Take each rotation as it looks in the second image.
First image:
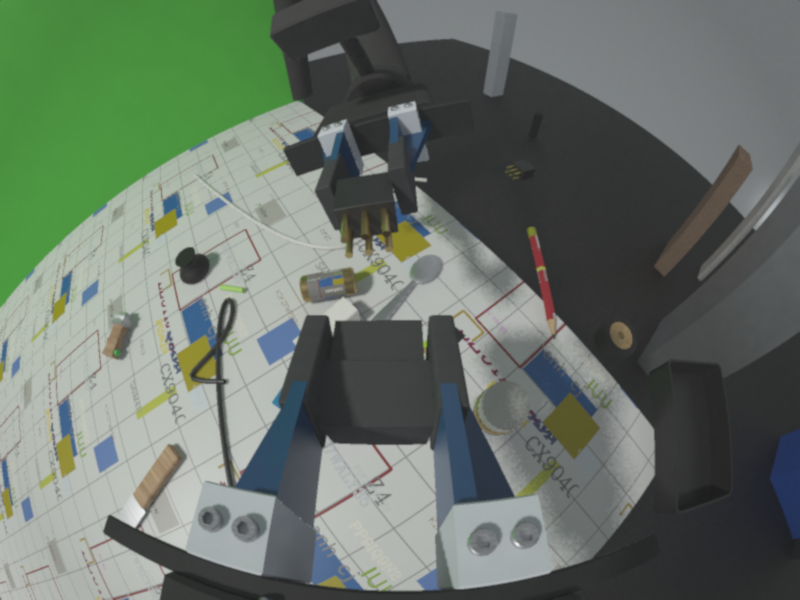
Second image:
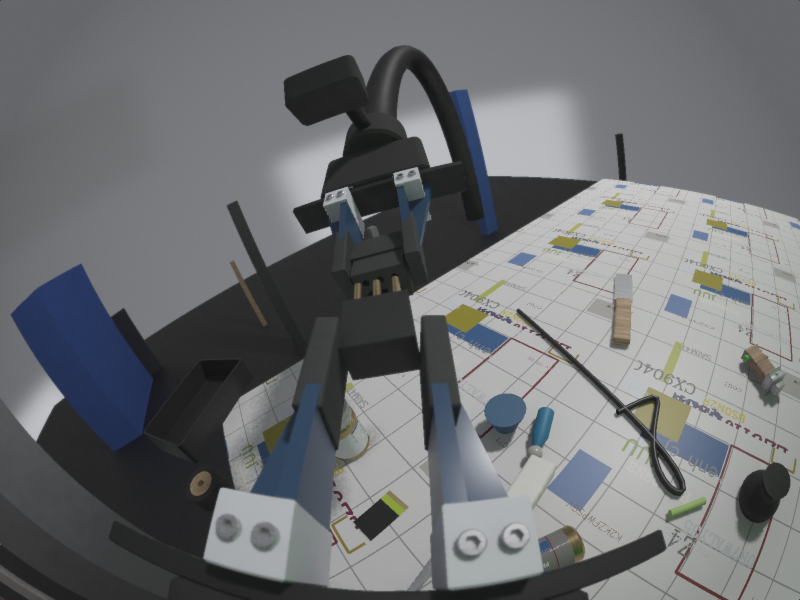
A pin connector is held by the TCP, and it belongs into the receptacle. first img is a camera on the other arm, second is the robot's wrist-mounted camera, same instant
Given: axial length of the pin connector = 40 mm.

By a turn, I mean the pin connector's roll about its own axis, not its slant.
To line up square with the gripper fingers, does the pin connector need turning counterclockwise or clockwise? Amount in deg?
clockwise, 8°
